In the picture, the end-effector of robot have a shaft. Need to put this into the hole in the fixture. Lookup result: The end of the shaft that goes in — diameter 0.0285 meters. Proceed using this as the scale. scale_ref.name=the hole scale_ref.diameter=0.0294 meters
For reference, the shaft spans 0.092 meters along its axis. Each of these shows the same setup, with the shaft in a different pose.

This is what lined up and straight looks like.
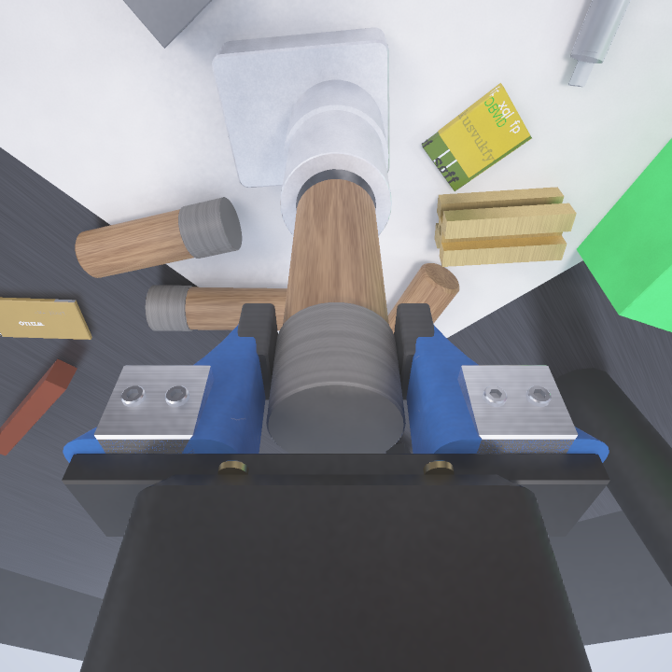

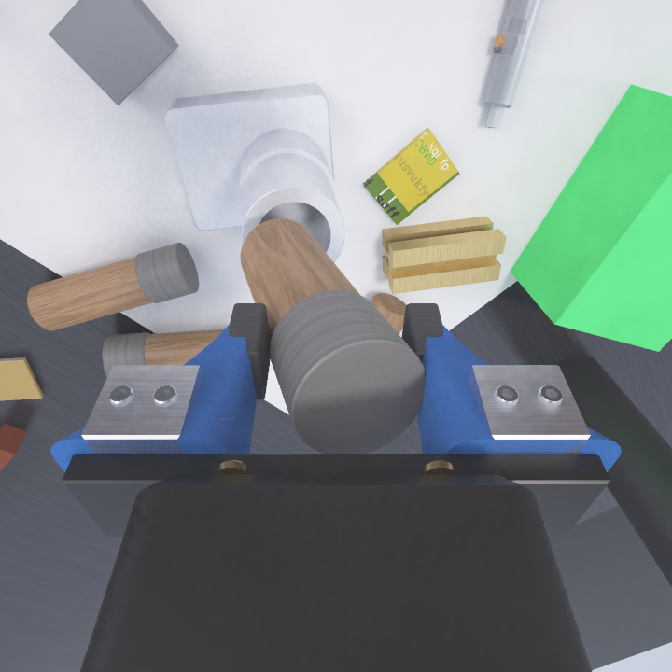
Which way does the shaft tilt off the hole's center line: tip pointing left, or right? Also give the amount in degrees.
9.7° left

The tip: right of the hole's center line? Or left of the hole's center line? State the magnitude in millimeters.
7 mm left

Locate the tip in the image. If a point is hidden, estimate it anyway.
(278, 254)

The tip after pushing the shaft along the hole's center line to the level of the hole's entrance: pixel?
(276, 239)
